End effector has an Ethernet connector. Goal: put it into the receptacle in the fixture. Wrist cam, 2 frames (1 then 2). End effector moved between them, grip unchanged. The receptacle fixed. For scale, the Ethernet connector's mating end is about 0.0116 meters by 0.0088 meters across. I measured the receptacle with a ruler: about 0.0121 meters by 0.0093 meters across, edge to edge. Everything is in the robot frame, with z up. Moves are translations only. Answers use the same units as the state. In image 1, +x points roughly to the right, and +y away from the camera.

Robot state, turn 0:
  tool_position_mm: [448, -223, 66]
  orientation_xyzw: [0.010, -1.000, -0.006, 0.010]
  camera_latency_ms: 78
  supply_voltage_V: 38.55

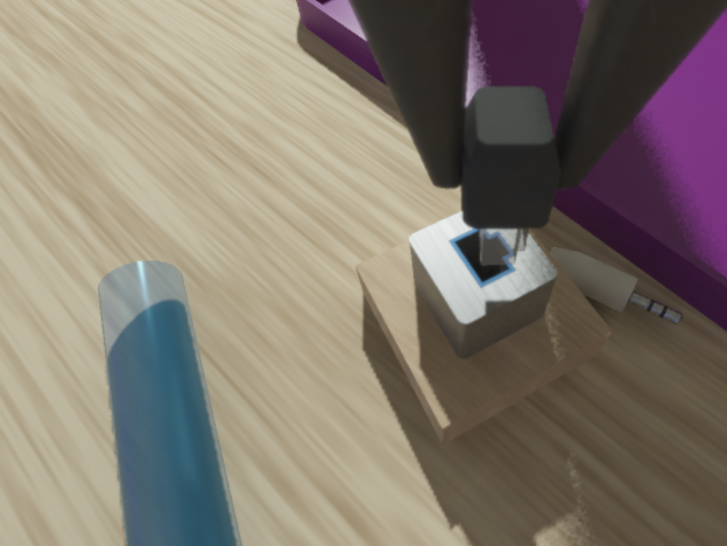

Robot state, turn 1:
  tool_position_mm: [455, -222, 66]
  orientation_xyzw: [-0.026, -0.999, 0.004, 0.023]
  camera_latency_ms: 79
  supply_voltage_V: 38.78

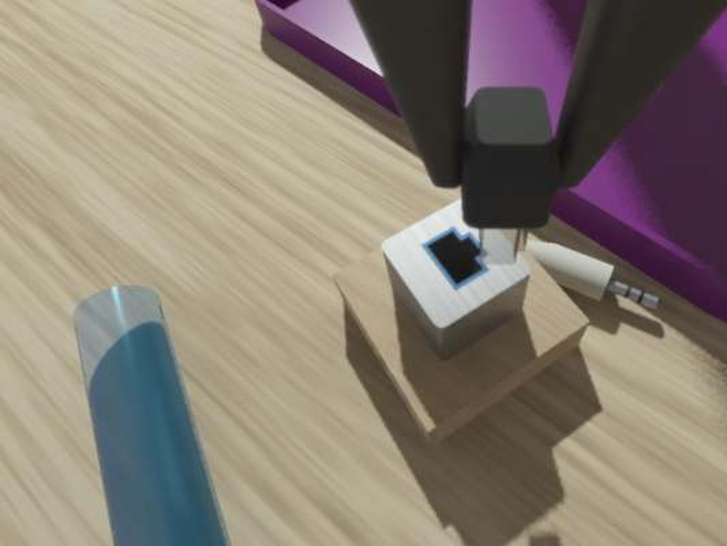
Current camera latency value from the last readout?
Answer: 79 ms
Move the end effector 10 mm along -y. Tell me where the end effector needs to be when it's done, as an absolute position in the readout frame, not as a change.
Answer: [455, -232, 66]
